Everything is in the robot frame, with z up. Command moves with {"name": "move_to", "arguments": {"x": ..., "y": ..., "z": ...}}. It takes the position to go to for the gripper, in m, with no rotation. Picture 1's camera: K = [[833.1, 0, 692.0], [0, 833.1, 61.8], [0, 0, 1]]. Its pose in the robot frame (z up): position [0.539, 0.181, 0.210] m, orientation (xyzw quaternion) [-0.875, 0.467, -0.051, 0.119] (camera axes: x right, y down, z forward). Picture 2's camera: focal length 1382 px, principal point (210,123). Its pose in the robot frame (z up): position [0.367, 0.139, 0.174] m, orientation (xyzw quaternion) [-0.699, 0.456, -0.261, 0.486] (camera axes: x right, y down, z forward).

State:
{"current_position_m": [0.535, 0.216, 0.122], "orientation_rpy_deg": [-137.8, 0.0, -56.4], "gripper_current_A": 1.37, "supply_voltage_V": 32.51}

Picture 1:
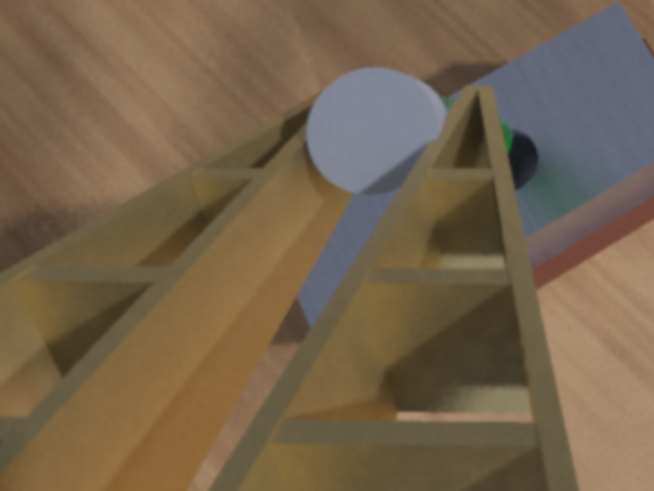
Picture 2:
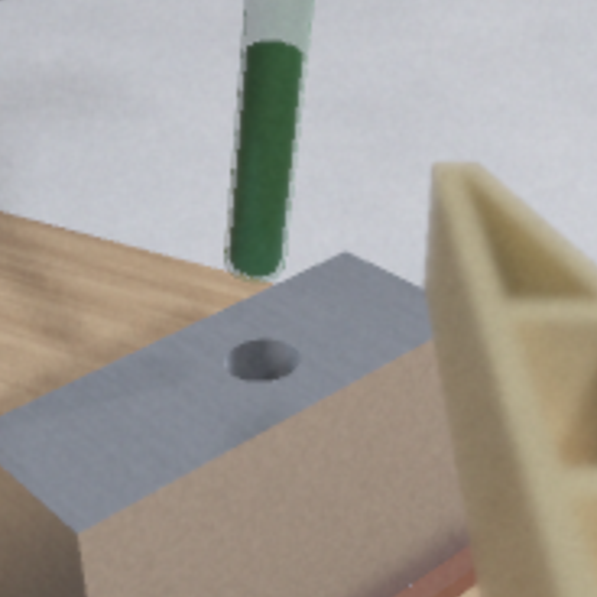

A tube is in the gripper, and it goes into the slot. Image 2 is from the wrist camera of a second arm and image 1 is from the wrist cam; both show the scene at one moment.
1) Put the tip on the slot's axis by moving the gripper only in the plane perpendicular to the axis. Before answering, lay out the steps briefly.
Now at [0.535, 0.216, 0.122]
Move by [-0.001, -0.001, 0.000]
x: 0.535 - 0.001 = 0.534
y: 0.216 - 0.001 = 0.215
z: 0.122 + 0.000 = 0.122
Answer: {"name": "move_to", "arguments": {"x": 0.534, "y": 0.215, "z": 0.122}}
